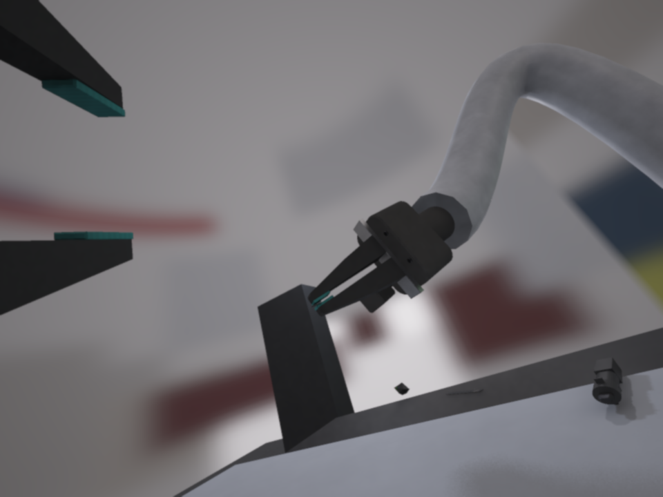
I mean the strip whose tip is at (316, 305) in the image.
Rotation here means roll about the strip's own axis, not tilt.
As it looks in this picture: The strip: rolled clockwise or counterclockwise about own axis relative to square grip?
clockwise
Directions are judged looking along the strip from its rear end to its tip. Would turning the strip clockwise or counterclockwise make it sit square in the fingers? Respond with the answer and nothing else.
clockwise
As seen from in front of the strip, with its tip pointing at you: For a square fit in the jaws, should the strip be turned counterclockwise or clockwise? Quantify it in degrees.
counterclockwise, 19°
